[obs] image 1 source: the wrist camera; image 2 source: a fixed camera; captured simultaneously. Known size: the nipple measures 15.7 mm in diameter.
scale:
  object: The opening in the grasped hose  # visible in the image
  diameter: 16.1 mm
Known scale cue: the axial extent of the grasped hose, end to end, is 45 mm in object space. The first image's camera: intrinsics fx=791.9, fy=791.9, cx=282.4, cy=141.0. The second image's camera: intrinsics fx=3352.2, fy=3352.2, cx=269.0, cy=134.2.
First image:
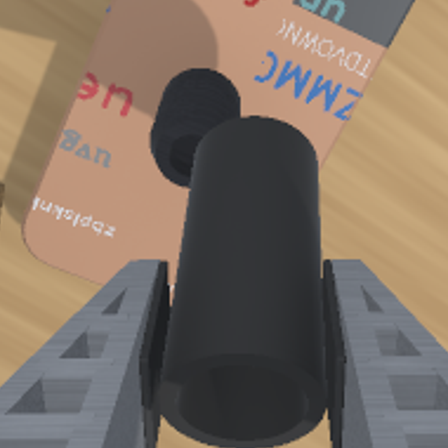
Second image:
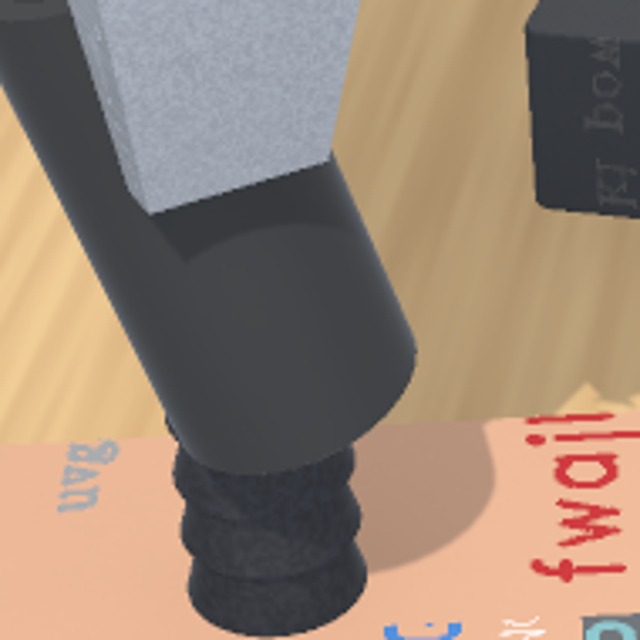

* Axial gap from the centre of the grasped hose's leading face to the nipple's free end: 3 mm
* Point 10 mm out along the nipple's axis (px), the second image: (238, 249)
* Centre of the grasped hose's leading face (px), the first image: (256, 164)
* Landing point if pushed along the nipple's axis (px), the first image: (256, 157)
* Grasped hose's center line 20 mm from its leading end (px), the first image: (250, 252)
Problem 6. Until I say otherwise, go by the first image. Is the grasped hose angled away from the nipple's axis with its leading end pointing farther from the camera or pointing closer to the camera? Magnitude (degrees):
16° closer
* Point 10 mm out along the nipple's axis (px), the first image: (186, 182)
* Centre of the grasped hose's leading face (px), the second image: (296, 387)
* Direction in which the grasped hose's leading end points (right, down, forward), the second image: [0.35, 0.77, 0.53]
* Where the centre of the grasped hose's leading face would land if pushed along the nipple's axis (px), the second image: (300, 416)
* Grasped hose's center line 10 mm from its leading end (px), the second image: (252, 294)
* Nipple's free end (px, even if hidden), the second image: (250, 351)
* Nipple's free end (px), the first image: (191, 156)
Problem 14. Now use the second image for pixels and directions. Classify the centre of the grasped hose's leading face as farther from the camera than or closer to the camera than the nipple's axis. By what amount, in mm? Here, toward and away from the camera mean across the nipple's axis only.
10 mm closer
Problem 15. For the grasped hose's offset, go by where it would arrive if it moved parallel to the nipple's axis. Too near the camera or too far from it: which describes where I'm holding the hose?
Too near the camera.
